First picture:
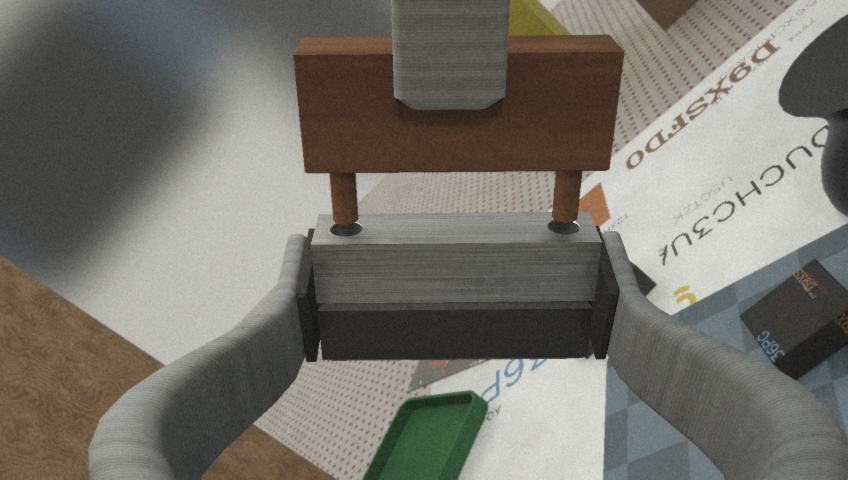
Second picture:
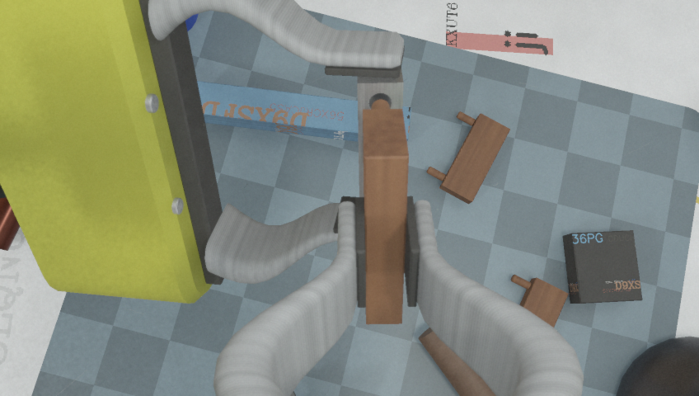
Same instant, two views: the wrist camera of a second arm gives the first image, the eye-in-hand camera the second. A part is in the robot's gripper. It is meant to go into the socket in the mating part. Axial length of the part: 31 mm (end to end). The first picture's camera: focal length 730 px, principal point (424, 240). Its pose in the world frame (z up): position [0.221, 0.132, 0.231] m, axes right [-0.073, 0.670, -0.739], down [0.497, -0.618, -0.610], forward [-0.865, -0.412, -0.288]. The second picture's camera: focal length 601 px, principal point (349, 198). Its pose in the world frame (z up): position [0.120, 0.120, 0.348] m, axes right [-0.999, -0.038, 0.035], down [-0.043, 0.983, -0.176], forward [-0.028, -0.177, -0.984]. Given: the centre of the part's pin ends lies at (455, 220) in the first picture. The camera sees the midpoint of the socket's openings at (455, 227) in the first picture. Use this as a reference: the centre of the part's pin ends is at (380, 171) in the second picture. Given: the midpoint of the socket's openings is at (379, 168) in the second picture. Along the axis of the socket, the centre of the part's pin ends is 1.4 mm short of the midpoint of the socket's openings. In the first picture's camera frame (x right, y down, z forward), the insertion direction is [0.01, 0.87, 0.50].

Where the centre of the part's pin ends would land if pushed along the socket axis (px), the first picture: (455, 227)
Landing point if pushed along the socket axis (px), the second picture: (379, 168)
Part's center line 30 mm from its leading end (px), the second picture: (384, 246)

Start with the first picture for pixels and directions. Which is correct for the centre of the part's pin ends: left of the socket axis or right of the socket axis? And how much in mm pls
0.0 mm
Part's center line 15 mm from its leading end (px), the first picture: (456, 141)
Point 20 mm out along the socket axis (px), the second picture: (382, 214)
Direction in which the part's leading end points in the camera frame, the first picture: [0.01, 0.87, 0.50]

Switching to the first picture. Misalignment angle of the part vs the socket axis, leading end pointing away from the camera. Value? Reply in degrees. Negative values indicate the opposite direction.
0
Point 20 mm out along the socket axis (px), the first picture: (456, 120)

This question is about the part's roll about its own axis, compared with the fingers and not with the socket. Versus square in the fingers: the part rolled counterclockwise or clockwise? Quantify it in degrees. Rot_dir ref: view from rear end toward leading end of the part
0°
